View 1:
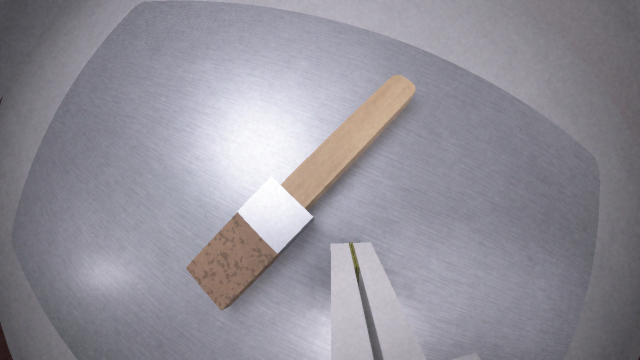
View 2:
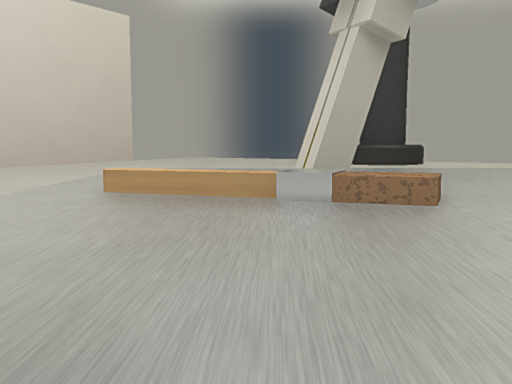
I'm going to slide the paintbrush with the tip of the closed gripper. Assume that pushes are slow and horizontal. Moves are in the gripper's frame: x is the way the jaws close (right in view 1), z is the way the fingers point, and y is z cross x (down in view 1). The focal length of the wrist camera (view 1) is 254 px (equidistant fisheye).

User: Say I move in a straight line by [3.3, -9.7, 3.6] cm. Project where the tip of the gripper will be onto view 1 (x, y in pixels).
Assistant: [394, 91]

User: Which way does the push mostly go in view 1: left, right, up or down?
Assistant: up

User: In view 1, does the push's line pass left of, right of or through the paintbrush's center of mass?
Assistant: Right of it

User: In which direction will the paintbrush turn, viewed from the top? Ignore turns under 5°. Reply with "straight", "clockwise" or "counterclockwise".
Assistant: counterclockwise

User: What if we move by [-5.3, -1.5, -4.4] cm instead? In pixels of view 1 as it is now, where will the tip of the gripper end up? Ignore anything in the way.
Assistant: [212, 268]

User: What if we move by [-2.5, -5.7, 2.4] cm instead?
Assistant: [303, 153]

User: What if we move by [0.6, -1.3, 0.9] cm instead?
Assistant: [360, 233]

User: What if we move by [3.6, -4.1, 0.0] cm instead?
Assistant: [419, 183]

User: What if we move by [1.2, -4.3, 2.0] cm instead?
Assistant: [369, 176]
